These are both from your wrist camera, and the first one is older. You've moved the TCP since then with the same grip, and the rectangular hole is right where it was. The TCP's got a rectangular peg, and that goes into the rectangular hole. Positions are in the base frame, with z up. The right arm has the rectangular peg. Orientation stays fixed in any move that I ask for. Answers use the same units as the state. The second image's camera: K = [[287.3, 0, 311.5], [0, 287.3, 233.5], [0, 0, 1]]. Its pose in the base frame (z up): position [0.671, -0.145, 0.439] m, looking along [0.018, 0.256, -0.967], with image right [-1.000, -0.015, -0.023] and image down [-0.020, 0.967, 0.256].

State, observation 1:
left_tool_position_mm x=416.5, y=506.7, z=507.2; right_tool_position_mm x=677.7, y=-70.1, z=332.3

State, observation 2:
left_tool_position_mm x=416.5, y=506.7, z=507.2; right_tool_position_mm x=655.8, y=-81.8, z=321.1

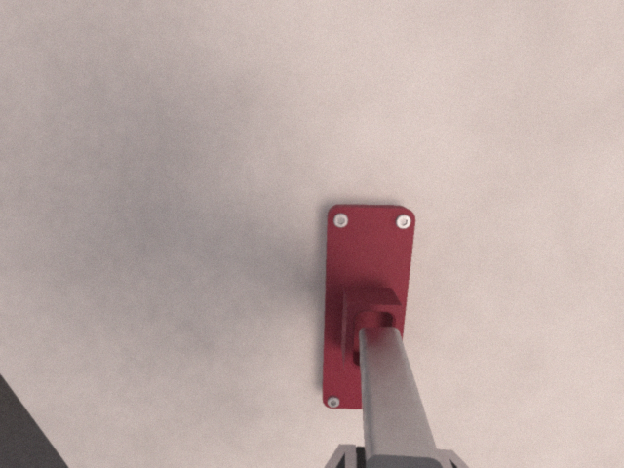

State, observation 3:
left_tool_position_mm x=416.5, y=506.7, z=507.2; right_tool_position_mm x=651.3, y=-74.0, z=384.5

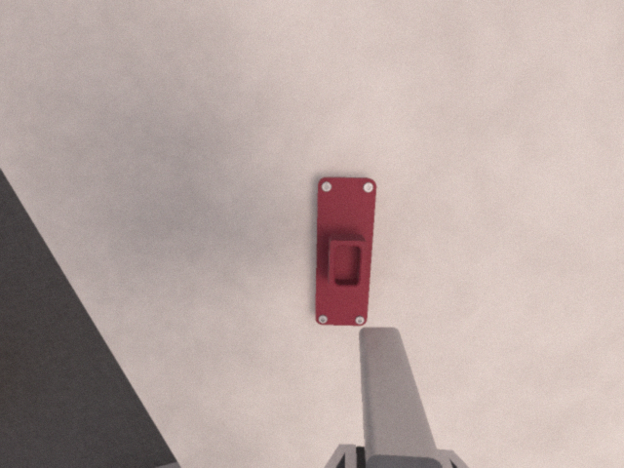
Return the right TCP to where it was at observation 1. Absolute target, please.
x=677.7, y=-70.1, z=332.3
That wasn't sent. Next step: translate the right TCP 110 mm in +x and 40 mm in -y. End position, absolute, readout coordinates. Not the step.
x=761.3, y=-114.0, z=384.5
